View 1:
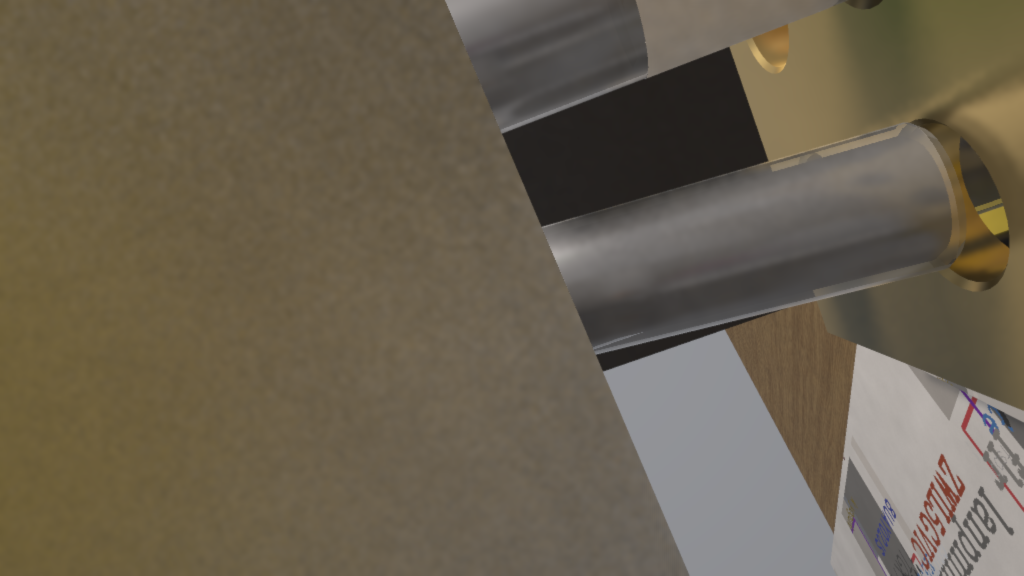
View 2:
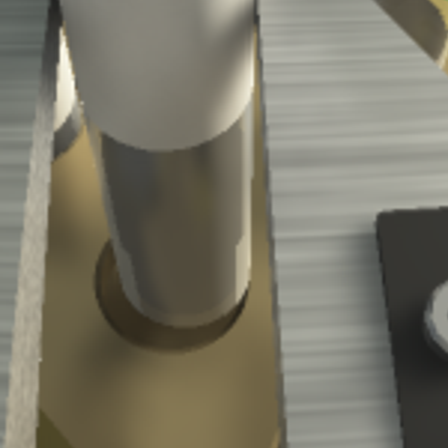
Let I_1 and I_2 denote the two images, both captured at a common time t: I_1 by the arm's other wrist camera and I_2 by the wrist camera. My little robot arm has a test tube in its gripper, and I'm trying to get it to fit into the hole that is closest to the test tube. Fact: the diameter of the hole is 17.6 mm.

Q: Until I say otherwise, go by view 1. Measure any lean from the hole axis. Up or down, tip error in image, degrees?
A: Down 5°
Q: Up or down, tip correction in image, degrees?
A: Up 5°
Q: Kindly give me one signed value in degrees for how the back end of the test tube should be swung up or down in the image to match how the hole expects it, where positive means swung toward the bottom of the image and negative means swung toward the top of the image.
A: +5°
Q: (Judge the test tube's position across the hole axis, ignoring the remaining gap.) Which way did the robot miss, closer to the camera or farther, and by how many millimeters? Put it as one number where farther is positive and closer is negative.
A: -0.8 mm
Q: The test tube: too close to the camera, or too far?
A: Too close
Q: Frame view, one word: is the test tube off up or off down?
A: up
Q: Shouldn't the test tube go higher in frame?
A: No
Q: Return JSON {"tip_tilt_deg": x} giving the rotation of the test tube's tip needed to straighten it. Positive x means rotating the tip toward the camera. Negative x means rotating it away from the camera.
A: {"tip_tilt_deg": -6}
